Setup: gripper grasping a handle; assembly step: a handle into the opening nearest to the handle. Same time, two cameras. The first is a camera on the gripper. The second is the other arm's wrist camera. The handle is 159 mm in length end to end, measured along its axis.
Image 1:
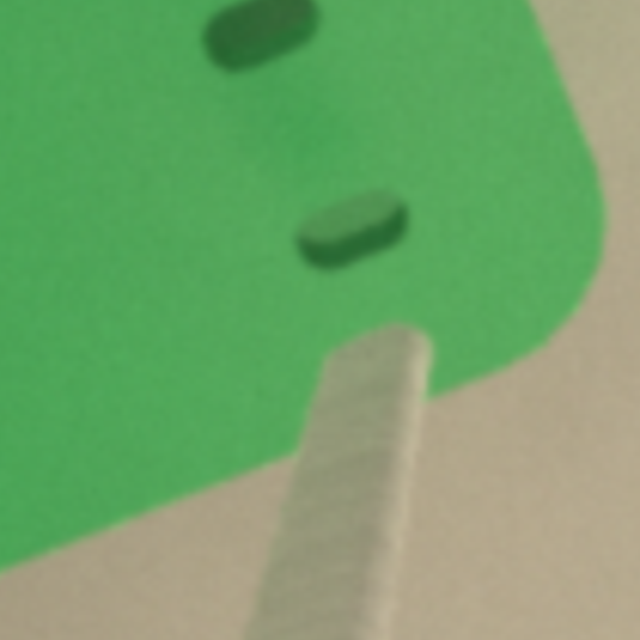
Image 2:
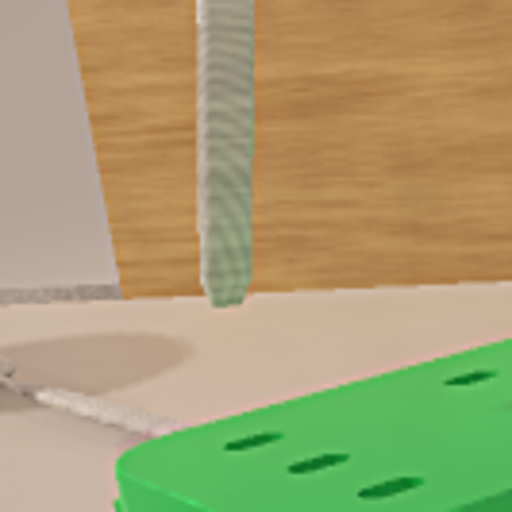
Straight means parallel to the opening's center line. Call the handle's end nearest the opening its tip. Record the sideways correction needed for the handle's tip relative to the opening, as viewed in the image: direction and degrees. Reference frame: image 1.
Left, 7°
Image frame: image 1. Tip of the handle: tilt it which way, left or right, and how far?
7° to the left
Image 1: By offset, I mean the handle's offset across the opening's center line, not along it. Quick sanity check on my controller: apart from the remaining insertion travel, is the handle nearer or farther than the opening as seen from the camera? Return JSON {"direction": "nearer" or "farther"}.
{"direction": "farther"}
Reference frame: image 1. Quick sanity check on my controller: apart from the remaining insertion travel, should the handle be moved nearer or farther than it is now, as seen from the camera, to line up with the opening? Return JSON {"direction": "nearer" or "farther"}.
{"direction": "nearer"}
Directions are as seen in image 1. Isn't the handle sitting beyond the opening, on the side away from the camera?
Yes
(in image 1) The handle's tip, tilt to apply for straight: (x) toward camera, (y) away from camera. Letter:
x
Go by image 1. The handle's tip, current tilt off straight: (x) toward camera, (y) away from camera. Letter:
y
